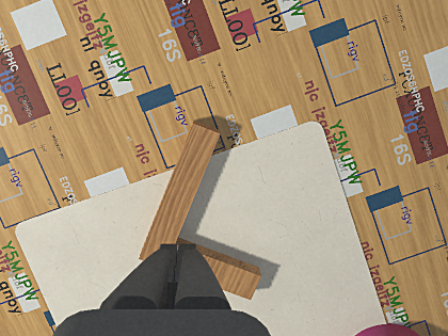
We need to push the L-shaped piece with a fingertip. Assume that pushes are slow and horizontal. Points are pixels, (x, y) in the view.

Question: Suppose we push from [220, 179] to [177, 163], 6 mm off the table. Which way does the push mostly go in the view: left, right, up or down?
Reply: left

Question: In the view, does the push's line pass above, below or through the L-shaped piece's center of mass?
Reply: Above it

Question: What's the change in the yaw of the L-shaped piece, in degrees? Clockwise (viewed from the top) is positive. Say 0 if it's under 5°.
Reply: -22
